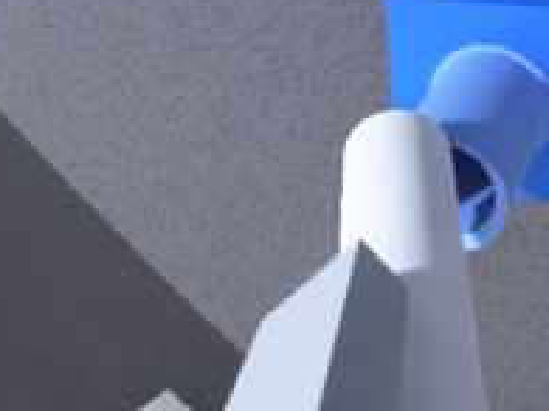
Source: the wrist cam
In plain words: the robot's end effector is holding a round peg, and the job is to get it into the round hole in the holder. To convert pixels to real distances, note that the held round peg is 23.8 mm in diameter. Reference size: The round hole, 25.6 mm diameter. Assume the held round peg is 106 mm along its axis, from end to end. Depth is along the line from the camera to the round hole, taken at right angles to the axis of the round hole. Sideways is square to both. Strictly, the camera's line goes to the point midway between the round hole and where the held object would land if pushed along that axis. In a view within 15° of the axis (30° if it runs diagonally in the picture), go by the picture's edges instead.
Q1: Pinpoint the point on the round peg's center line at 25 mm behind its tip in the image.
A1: [400, 219]
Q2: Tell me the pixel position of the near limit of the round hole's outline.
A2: [465, 157]
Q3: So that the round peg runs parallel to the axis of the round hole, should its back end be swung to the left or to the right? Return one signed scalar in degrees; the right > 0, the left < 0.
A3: -18
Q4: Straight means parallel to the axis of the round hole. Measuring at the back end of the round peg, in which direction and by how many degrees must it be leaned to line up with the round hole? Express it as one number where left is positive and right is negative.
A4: +18°
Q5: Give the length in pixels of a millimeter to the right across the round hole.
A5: 4.3
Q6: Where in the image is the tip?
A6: [398, 157]
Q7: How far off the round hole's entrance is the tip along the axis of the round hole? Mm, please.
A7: 4.4 mm
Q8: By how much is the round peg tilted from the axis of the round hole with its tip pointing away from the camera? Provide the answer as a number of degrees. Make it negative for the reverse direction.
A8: 11
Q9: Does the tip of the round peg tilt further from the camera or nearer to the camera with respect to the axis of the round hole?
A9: further
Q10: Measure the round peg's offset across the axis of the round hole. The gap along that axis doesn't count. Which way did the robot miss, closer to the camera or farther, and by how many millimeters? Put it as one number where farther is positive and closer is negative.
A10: -6.1 mm
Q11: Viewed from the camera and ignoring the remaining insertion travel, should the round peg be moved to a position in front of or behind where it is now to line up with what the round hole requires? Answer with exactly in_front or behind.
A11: behind
